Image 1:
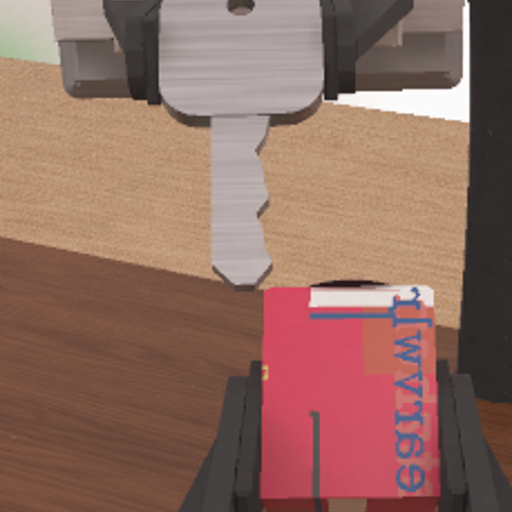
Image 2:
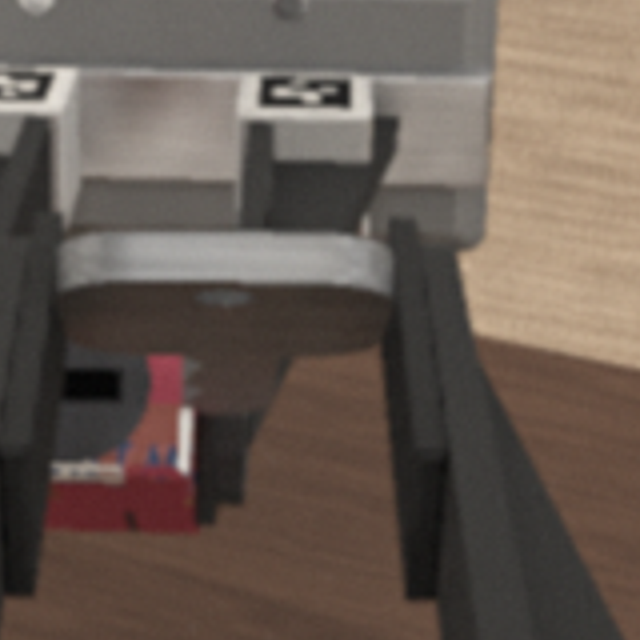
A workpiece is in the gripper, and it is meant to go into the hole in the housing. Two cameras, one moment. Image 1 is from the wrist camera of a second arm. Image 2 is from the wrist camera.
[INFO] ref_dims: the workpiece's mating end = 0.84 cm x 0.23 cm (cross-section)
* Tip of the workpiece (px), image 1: [245, 287]
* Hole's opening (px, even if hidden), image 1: [350, 300]
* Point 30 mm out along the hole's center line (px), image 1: [348, 94]
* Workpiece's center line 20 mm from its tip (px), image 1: [243, 154]
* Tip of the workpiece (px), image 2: [223, 401]
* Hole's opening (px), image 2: [70, 384]
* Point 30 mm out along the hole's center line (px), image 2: [30, 282]
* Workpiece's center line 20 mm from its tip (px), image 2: [224, 351]
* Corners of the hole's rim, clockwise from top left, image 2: [20, 366], [123, 369], [121, 402], [17, 400]
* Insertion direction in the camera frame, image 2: [0.01, 0.36, 0.93]
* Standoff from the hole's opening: 2.5 mm
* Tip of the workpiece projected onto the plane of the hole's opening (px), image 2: [224, 408]
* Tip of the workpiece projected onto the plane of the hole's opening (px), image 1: [244, 305]
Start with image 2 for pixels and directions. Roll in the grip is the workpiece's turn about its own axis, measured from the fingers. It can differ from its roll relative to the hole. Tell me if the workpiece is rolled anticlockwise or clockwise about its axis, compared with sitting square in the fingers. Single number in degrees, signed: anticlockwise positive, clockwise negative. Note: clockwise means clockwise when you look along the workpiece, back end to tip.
0
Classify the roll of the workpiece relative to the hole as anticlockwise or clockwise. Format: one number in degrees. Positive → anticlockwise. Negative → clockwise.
1
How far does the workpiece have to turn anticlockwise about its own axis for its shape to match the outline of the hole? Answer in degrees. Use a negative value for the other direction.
-1
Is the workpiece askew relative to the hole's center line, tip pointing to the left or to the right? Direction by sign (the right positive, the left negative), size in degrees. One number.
-1
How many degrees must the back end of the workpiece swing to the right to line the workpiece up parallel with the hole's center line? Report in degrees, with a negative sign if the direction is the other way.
-1
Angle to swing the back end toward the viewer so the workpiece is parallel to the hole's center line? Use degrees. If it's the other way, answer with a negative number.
-4
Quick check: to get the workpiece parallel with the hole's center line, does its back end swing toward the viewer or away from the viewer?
Away
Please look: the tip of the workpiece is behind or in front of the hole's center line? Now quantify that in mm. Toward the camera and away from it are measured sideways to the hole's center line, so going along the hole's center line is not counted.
5.8 mm in front
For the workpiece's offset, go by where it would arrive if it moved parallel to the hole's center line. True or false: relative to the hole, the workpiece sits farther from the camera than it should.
False
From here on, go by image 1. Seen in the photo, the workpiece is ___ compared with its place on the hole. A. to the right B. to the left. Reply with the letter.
B
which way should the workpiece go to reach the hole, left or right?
right
